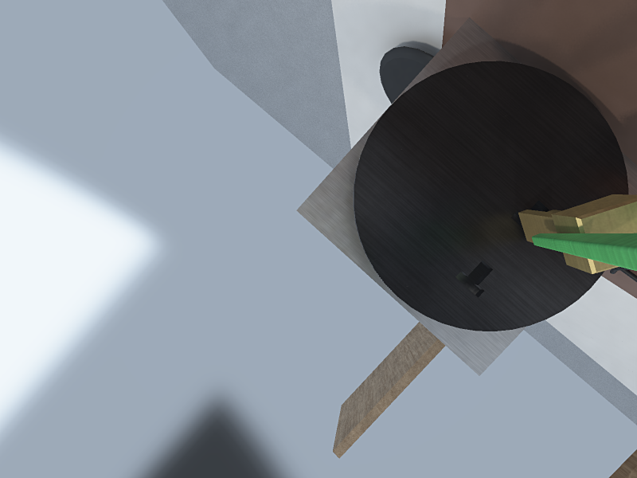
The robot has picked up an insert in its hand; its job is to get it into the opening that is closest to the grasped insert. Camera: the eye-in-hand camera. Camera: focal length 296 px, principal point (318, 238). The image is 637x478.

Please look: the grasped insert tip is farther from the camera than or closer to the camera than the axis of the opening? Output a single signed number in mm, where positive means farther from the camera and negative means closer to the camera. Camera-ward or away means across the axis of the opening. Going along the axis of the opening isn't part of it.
0
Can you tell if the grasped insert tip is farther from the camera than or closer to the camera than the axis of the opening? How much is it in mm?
0 mm
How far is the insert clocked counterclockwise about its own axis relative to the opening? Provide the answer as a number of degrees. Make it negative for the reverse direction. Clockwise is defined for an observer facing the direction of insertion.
-27
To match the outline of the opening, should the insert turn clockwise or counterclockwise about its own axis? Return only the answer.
Counterclockwise
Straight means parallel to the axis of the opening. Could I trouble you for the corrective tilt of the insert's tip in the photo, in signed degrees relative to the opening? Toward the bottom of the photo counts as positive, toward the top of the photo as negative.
+8°
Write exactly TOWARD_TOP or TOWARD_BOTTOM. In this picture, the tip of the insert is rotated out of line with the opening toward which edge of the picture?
TOWARD_TOP
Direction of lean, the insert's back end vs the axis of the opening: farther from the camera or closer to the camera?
Closer
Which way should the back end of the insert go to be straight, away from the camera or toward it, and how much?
Away from the camera, 7 degrees.
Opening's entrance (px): (533, 216)
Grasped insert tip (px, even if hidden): (537, 221)
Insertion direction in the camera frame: [0.03, -0.02, 1.00]
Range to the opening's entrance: 20.8 cm
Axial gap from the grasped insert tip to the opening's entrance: 3 mm
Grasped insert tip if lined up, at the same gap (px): (537, 216)
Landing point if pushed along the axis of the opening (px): (533, 221)
